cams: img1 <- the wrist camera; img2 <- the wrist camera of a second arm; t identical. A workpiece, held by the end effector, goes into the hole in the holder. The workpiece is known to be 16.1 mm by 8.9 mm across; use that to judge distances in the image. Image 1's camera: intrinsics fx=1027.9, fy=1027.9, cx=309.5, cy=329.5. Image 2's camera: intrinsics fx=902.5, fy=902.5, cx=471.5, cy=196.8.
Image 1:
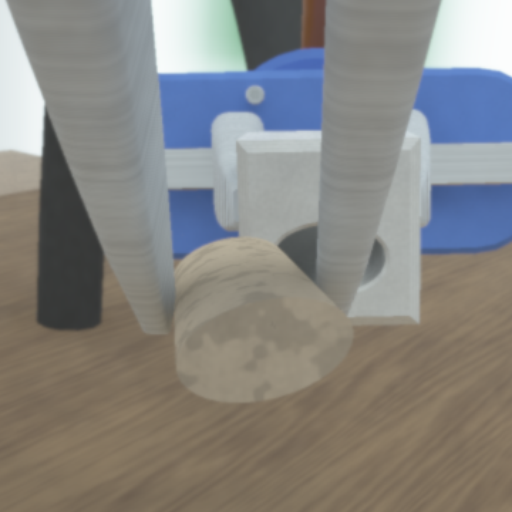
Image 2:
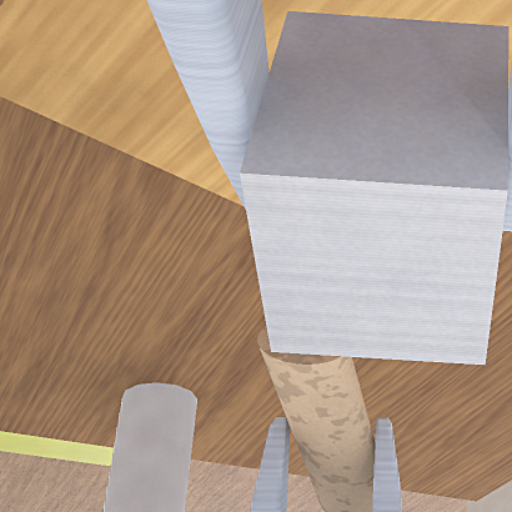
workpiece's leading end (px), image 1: [228, 270]
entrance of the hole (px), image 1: [329, 259]
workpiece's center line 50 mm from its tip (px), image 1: [259, 337]
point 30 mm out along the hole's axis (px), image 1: [334, 295]
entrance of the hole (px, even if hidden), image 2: [390, 259]
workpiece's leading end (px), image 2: [302, 341]
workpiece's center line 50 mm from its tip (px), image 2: [350, 488]
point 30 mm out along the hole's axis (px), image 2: [390, 367]
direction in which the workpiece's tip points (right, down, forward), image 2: [-0.07, -0.72, -0.69]
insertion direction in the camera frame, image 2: [0.06, -0.69, -0.72]
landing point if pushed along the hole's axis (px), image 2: [292, 264]
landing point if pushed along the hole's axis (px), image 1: [238, 248]
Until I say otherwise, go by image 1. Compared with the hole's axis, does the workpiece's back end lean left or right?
right
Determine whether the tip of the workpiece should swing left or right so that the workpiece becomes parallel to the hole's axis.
right
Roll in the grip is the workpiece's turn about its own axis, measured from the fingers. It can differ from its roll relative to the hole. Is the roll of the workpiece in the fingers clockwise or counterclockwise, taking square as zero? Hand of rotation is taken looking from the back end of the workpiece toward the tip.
counterclockwise
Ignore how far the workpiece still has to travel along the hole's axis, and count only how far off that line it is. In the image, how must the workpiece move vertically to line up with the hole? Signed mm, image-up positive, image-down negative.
-2 mm
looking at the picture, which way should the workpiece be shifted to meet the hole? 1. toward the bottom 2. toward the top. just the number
1
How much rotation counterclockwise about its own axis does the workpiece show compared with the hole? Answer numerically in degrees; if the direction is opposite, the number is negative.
12
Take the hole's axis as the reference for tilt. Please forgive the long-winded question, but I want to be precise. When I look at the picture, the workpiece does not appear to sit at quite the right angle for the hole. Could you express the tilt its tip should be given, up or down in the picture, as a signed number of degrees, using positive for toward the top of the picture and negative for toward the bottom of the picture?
+2°
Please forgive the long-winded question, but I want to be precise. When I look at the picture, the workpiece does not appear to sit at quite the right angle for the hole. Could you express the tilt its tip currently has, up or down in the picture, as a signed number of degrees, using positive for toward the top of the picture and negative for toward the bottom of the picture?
-2°
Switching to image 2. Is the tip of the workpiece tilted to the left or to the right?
The tip is tilted to the left.
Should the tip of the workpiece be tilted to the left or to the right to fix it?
The tip should be tilted to the right.
